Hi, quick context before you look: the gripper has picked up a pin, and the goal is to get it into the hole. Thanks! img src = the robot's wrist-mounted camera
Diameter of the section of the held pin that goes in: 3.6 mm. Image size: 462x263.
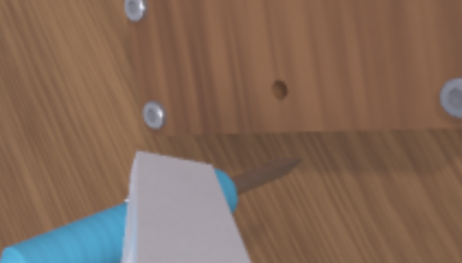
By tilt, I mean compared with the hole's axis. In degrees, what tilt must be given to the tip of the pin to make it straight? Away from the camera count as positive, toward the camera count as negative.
+3°
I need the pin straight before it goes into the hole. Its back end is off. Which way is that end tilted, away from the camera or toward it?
Away from the camera.
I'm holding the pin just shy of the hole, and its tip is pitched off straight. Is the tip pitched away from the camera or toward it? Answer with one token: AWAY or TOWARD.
TOWARD
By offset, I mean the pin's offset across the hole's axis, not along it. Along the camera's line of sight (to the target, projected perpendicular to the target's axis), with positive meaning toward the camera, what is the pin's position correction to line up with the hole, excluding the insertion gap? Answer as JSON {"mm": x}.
{"mm": -9.0}
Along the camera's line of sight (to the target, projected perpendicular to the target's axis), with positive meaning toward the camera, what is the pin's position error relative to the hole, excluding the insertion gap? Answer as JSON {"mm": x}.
{"mm": 9.0}
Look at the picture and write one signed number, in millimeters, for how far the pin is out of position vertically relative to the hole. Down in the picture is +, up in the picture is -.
+14.6 mm
